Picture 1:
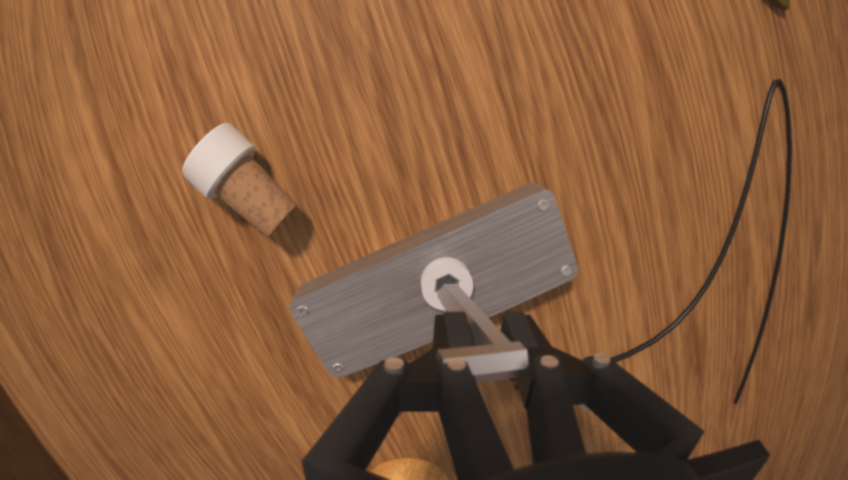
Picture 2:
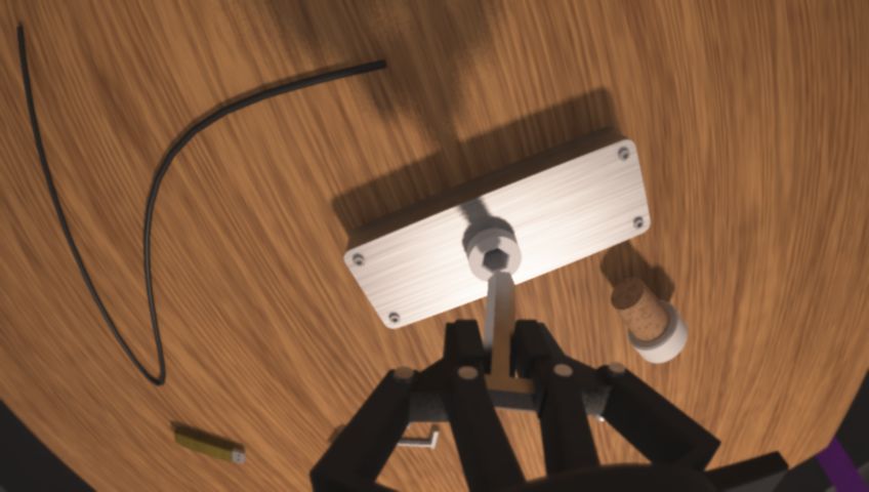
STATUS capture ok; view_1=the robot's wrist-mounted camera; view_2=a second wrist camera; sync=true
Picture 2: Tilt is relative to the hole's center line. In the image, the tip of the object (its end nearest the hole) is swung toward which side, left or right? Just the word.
right
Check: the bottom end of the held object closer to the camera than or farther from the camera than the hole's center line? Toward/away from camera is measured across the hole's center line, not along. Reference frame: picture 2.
Farther
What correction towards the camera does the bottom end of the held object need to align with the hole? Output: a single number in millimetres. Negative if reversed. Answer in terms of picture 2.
2
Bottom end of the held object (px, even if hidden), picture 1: [449, 294]
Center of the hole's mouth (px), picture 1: [447, 287]
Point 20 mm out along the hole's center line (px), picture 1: [453, 309]
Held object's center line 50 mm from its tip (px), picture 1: [503, 359]
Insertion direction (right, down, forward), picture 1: [-0.06, -0.29, 0.96]
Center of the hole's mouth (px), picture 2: [495, 260]
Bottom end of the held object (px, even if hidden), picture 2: [501, 280]
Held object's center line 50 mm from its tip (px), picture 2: [497, 390]
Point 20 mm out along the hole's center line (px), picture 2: [505, 291]
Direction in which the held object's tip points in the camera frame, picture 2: [0.14, -0.53, 0.84]
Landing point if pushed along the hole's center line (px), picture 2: [496, 264]
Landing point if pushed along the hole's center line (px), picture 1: [446, 283]
